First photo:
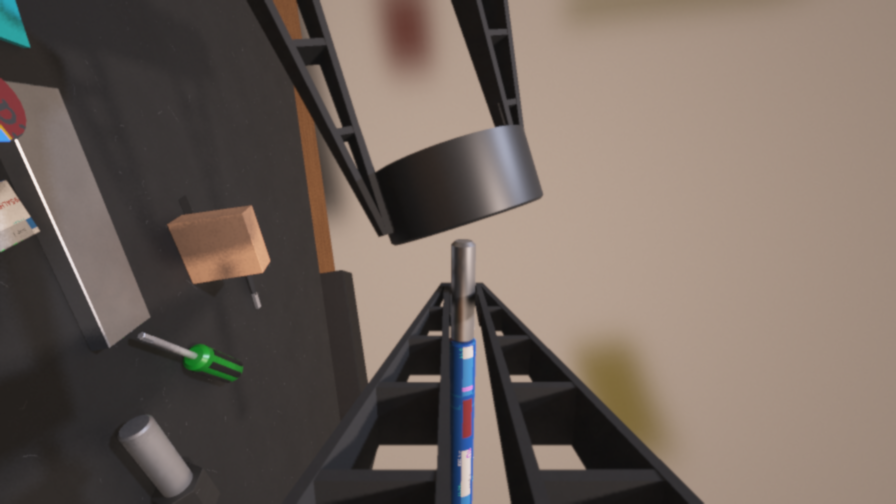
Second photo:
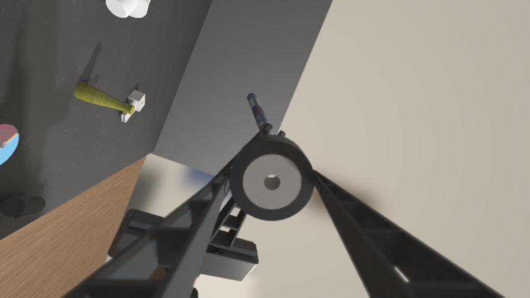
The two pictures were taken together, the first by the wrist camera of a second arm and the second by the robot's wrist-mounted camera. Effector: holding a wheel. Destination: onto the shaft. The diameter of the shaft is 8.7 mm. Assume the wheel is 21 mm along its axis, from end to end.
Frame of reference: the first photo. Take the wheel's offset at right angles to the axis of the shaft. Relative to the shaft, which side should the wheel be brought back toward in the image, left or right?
Left
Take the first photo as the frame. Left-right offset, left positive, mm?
-1.0 mm
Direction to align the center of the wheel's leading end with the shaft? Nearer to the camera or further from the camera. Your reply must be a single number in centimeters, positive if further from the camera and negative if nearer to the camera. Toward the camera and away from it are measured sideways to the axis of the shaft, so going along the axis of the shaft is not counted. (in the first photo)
0.96
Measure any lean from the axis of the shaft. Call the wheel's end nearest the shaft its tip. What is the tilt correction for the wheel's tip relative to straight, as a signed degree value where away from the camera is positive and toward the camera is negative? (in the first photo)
+8°
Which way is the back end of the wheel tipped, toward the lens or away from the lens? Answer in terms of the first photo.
Away from the lens
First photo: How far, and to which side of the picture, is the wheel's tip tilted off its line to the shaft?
19° to the right
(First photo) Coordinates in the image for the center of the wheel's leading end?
(466, 221)
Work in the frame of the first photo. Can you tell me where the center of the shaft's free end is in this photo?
(463, 240)
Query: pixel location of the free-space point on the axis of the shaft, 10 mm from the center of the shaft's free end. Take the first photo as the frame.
(464, 212)
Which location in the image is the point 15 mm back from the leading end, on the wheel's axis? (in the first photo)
(452, 175)
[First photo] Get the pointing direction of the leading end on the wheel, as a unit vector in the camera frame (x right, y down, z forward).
[0.31, 0.95, 0.09]
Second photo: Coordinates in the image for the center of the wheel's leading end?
(271, 170)
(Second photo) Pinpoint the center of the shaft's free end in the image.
(275, 152)
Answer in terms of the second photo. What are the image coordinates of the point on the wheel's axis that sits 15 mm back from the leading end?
(271, 178)
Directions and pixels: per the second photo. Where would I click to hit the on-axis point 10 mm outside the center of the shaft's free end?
(279, 160)
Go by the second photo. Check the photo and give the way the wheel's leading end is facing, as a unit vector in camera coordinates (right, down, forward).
[0.00, -0.23, 0.97]
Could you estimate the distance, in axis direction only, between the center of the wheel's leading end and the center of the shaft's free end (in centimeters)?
0.85
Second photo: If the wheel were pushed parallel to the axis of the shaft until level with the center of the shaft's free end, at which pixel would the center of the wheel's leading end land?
(268, 163)
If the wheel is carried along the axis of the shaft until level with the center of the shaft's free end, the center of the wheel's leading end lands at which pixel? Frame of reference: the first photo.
(466, 247)
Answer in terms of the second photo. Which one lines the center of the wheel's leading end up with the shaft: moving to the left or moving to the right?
right
